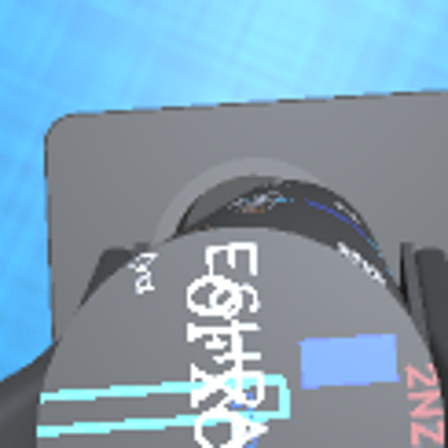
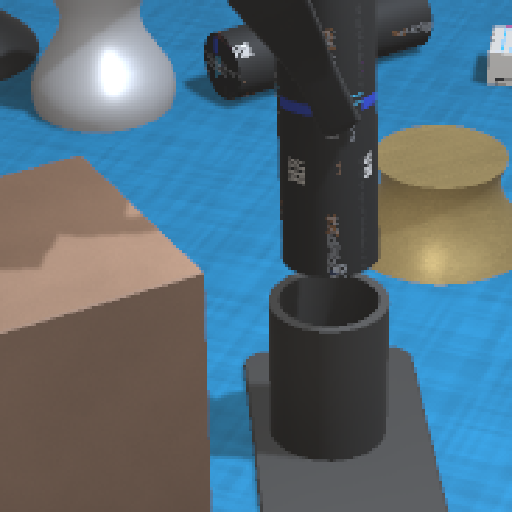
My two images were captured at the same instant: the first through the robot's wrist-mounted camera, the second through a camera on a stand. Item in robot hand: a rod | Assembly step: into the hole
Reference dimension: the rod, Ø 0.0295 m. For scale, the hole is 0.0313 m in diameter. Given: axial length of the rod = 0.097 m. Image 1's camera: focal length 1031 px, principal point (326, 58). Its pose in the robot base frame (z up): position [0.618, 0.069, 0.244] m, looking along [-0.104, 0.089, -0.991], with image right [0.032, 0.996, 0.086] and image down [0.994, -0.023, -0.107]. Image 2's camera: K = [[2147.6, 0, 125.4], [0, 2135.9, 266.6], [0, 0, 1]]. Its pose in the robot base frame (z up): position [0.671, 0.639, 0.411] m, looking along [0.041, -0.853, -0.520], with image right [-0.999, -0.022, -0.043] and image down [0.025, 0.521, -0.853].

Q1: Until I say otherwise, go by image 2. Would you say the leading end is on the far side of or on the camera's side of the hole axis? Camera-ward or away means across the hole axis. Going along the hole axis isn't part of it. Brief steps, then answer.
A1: Leading end at (330, 256), hole at (328, 299)
Gap along the axis ≈ 19.1 mm
Pushed straight in, it lands at (329, 308)
Its miss has a component of 9.4 px towards the camera
Scale that way ≈ 1.72 px/mm
Offset = 9.4 / 1.72 = 5.5 mm
Answer: Camera's side
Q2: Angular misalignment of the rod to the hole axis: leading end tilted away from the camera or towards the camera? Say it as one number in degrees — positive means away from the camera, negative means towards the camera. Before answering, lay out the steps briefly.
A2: If it were straight, the rod would be seen about 59° from end-on
It's seen about 64° from end-on
Its rear end leans 64 - 59 = 5° away from the camera, so its leading end points towards the camera
Answer: -5
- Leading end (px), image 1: (290, 270)
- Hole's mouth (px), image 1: (255, 260)
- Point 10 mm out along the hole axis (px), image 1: (256, 266)
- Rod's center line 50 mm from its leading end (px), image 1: (274, 322)
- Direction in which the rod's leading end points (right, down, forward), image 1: [0.00, 0.08, 1.00]
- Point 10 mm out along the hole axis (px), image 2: (329, 272)
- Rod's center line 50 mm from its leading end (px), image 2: (326, 104)
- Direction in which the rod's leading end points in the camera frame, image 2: [0.06, 0.90, 0.44]
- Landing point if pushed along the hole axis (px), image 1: (285, 259)
